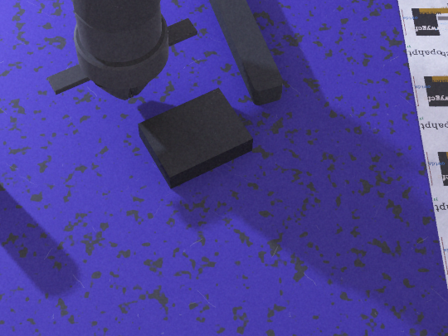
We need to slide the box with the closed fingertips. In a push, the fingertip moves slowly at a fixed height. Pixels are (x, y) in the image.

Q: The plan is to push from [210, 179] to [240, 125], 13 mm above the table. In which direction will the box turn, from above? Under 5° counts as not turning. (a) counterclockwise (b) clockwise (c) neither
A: a
